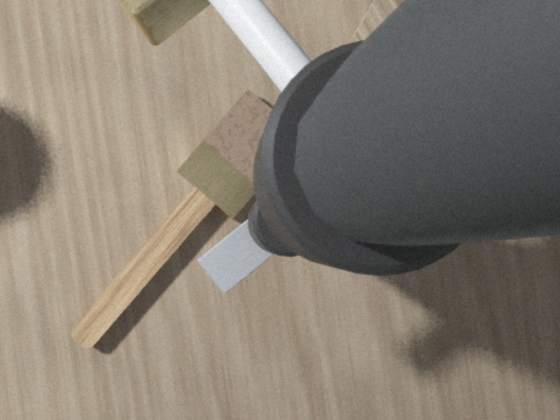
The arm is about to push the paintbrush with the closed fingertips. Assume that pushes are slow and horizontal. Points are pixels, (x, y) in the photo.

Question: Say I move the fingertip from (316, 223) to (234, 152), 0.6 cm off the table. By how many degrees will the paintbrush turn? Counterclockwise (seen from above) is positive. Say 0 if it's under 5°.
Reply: 16
